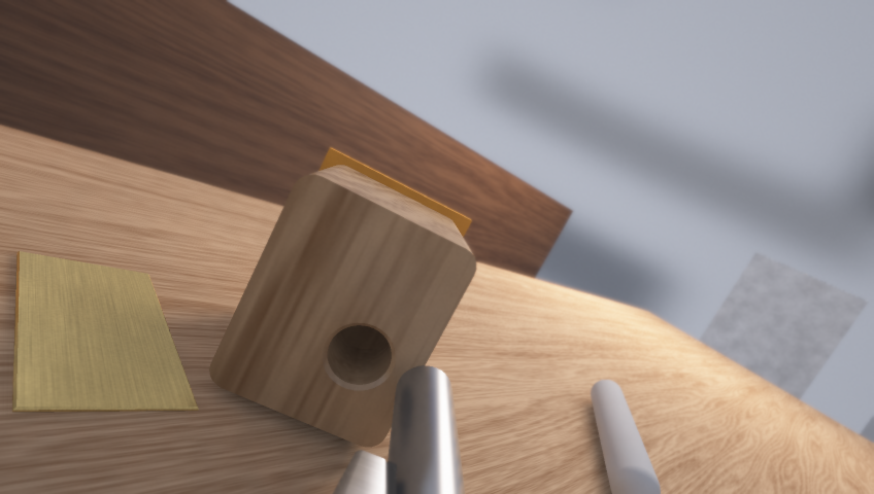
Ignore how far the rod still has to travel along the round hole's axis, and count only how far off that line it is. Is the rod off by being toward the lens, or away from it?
Away from the lens, 9 mm.
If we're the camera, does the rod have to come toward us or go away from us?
toward us
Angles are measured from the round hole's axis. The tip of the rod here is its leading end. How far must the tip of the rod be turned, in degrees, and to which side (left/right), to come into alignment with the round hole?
2 degrees, left
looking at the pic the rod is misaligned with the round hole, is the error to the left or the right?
to the right
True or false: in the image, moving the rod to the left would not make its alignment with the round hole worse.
True
